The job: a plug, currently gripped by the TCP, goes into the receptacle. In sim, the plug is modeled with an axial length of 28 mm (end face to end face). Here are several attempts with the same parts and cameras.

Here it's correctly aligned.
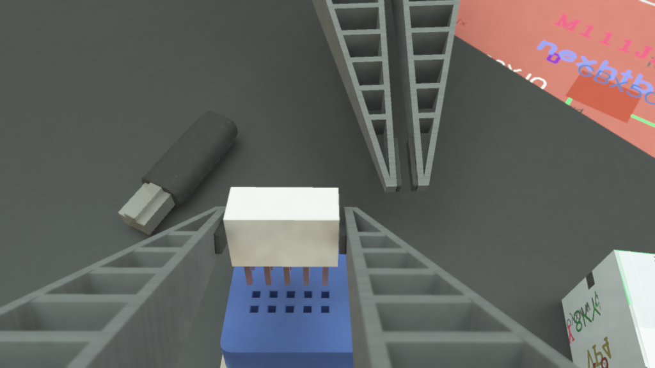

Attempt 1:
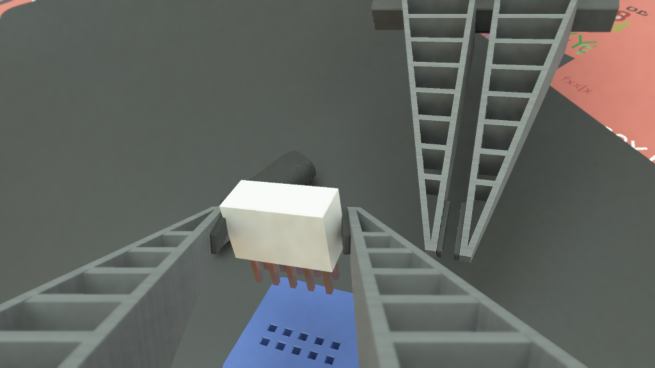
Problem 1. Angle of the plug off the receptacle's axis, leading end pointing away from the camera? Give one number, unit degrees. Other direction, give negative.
-2
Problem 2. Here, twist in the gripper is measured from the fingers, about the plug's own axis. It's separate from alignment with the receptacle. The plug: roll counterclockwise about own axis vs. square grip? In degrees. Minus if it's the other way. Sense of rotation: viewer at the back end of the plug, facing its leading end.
-19
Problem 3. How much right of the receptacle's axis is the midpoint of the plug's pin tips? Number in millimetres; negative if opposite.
1.8
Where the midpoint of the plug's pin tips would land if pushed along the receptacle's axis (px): (305, 335)
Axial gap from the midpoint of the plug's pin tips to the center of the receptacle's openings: 23.8 mm

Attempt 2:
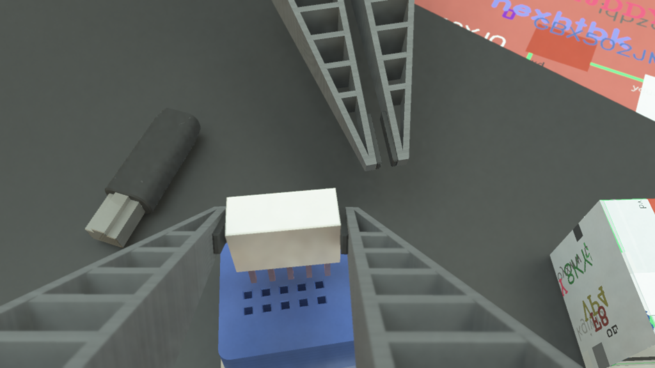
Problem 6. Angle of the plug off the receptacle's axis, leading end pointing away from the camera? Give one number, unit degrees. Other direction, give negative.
7
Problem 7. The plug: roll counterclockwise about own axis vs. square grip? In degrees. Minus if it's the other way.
6
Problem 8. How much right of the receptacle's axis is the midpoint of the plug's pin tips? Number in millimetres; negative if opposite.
2.9
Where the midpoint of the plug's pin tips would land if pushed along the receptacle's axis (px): (292, 280)
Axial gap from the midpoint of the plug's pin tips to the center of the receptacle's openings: 5.5 mm

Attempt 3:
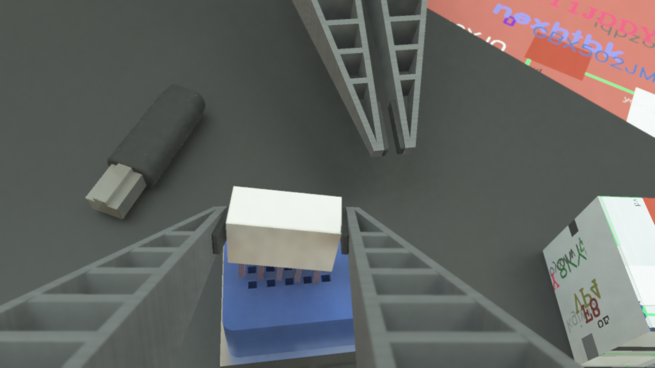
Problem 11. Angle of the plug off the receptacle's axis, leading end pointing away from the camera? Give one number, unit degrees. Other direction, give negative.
6
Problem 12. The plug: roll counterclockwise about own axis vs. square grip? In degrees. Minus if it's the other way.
-1
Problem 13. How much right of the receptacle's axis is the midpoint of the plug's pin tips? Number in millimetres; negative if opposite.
-2.4
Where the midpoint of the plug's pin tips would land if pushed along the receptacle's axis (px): (280, 273)
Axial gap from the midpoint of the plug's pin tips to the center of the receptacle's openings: 1.8 mm

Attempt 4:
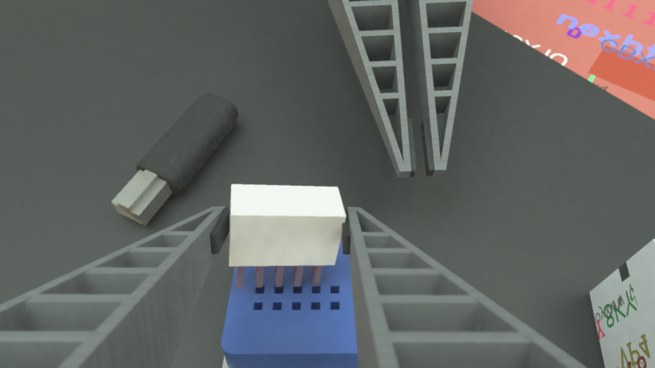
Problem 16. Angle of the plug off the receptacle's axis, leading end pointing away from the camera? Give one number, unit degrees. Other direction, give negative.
-4
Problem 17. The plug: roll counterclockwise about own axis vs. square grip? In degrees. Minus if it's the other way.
9
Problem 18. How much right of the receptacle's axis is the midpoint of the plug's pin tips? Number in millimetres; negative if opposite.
-4.6
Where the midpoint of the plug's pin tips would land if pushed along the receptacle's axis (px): (278, 282)
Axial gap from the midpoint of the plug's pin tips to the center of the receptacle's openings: 2.3 mm

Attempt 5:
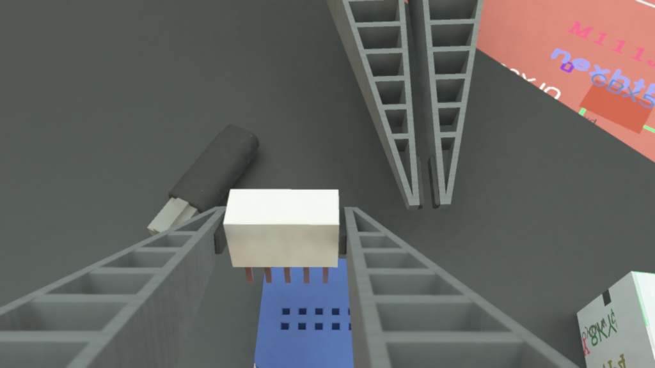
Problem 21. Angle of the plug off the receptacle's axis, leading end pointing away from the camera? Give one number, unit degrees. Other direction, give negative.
2
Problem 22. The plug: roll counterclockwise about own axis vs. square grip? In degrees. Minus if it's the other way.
0
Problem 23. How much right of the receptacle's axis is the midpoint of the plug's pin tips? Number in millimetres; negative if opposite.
-8.2
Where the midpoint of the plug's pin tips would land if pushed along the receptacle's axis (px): (291, 313)
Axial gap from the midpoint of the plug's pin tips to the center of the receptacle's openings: 20.3 mm
